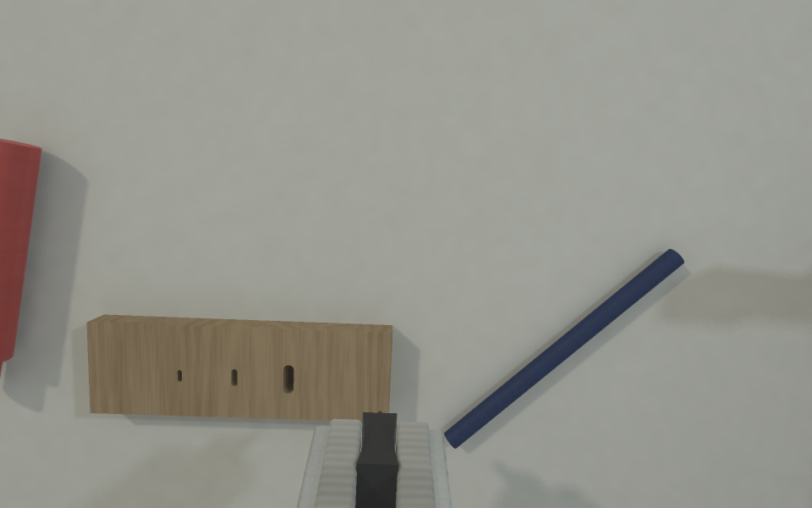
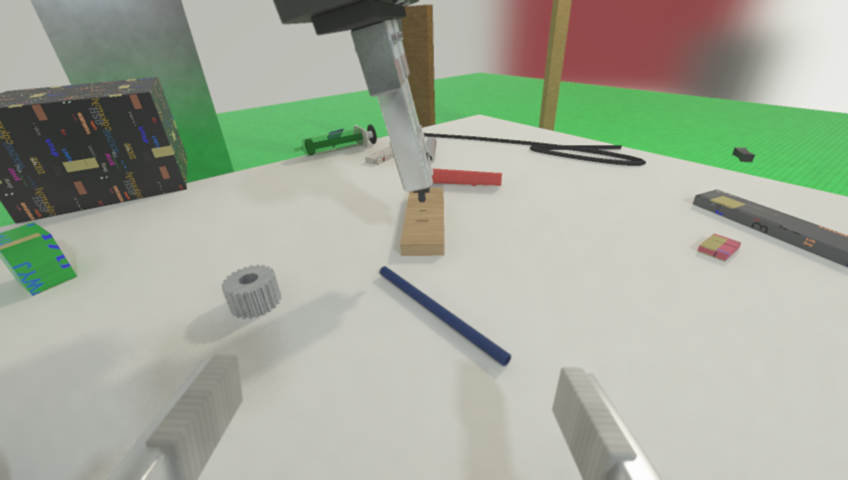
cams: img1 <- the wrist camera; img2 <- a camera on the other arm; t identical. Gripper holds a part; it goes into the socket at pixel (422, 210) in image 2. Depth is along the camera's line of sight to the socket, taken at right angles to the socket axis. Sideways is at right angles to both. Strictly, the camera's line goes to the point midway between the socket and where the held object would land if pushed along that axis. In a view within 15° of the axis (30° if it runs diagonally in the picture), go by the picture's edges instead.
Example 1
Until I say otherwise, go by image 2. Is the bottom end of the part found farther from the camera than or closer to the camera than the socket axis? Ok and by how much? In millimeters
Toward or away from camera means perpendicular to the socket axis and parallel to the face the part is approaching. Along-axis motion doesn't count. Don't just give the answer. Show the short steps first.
Image 2: tip at (422, 202), socket at (422, 210)
Image 1: tip at (379, 417), socket at (234, 377)
Let g be the gap along the axis, d the offset away from image 2's camera, and s the offset to the right in image 2
s ≈ -0.3 mm
In image 2 it looks 5.2 mm out along the axis: 0.89 g + 0.45 d = 5.2
In image 1 it looks 34.6 mm across the axis (right is positive): -0.76 d - 0.65 s = 34.6
Solving: g = 28.7 mm, d = -45.3 mm
=> 45.3 mm closer
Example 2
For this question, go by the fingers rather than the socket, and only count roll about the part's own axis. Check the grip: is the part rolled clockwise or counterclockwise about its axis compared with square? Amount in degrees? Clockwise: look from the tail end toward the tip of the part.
0°
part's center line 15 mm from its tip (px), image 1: (378, 448)
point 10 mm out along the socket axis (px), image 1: (223, 390)
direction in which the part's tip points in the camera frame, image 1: [-0.03, -0.13, 0.99]
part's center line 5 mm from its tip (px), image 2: (421, 194)
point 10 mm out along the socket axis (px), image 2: (422, 198)
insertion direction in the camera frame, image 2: [0.04, 0.86, 0.50]
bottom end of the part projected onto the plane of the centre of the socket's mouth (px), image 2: (423, 241)
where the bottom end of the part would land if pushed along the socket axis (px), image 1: (381, 375)
